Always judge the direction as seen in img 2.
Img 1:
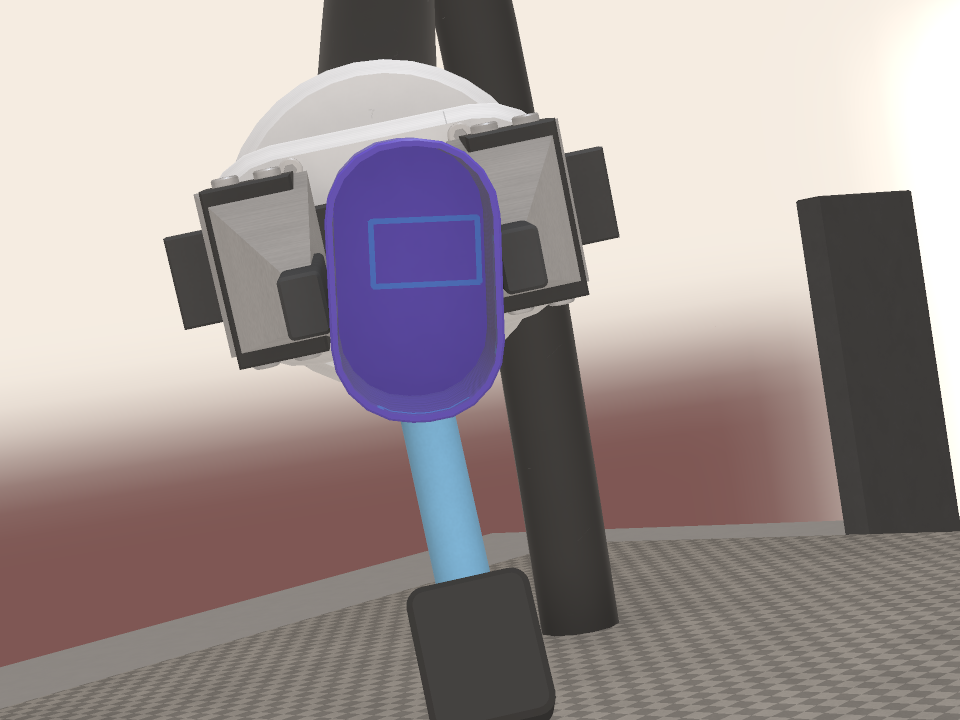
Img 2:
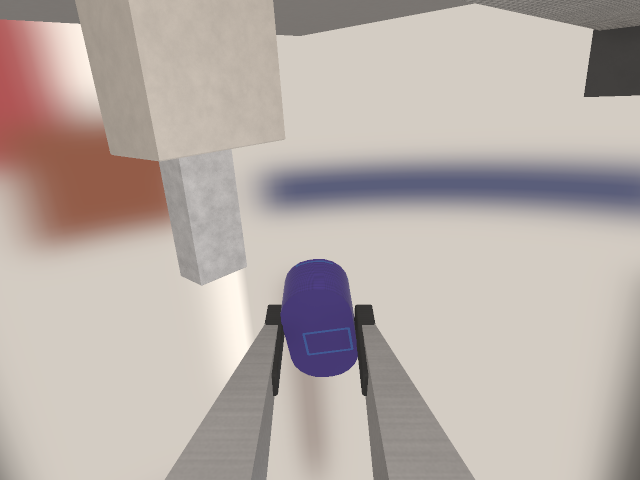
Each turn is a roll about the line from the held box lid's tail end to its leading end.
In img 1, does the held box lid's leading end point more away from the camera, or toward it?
Toward
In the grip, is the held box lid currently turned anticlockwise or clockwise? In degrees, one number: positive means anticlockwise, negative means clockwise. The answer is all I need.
+10
